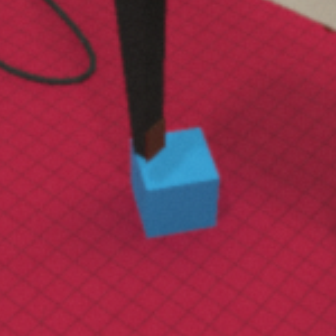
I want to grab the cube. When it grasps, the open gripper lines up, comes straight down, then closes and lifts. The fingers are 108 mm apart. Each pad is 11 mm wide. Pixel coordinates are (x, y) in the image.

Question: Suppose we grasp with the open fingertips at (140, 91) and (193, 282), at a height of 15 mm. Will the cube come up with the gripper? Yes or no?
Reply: Yes
